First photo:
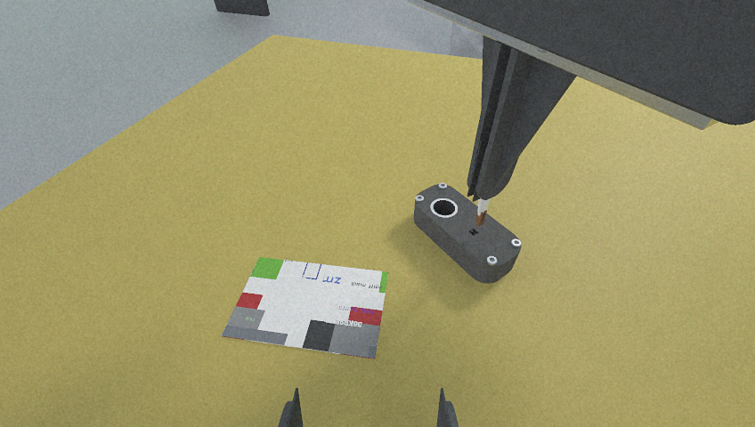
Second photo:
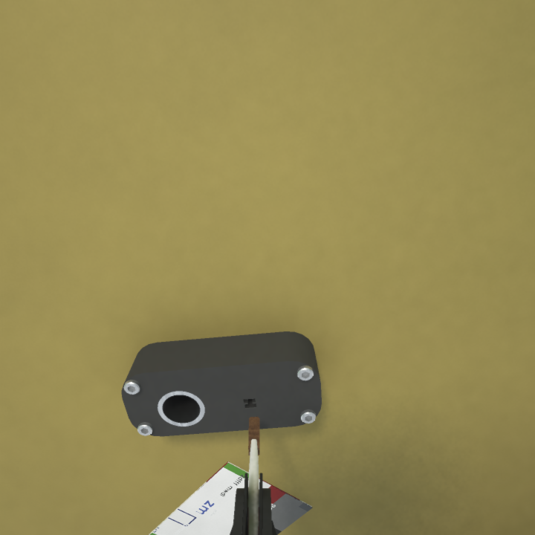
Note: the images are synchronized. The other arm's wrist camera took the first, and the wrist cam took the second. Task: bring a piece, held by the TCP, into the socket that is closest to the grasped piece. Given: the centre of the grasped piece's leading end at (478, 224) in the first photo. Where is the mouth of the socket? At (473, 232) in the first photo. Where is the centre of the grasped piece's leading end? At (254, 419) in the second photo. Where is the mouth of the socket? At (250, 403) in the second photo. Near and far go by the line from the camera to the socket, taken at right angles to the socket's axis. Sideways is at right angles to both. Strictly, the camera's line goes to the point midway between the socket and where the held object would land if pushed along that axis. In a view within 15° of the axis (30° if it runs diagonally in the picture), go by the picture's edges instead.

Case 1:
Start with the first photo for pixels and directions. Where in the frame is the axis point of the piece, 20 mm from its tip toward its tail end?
(484, 201)
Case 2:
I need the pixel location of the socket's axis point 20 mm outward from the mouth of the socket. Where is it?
(479, 209)
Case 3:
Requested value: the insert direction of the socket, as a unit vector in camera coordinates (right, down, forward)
[0.03, 0.69, 0.72]
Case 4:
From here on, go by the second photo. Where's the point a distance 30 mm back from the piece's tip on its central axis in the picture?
(253, 502)
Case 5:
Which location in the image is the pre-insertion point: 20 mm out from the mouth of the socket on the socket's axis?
(248, 447)
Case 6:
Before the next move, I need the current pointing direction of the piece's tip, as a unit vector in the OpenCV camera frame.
[-0.01, -0.49, 0.87]
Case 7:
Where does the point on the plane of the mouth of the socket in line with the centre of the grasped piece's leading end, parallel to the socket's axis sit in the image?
(254, 402)
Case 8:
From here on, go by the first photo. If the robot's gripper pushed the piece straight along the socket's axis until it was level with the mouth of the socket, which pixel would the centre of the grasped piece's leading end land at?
(476, 233)
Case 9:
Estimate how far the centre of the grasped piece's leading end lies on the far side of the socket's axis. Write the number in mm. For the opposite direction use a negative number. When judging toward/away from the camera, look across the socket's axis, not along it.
0
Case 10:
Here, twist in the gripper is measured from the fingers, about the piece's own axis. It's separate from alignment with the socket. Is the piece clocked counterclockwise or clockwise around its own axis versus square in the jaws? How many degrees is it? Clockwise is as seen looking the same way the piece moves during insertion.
Hard to tell from this view: probably between 10 deg clockwise and 18 deg counterclockwise. I'd look again from closer, or from another side.
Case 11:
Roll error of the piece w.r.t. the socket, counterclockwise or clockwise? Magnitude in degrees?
Can't tell exactly from this view: probably between 28 deg clockwise and 0 deg. A closer look or another angle would help.
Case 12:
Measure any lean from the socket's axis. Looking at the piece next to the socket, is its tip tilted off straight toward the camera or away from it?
Its tip is tilted off away from the camera.
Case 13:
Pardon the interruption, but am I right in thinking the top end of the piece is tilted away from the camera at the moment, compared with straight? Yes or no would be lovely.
No
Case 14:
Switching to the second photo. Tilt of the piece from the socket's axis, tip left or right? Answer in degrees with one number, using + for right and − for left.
-1
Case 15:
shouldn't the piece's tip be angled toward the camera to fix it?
no
